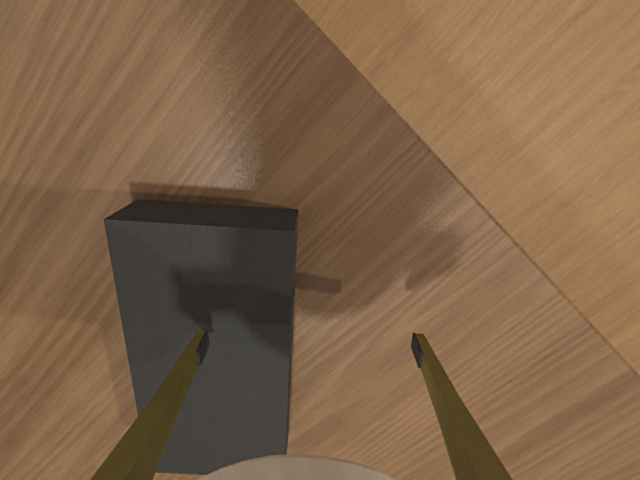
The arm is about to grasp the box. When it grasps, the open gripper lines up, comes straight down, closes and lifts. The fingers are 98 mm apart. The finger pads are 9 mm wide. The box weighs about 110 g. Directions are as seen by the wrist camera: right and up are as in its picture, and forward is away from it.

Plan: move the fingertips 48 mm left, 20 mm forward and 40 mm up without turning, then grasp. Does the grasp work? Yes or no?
Yes

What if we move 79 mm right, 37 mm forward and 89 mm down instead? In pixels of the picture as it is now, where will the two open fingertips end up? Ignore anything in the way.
(363, 472) and (530, 474)

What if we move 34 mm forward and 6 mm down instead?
(227, 331) and (396, 332)

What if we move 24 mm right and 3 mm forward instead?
(259, 336) and (459, 337)

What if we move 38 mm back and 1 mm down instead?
(178, 366) and (436, 369)

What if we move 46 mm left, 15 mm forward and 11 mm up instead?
(131, 309) and (317, 310)

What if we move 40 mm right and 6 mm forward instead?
(292, 334) and (487, 336)
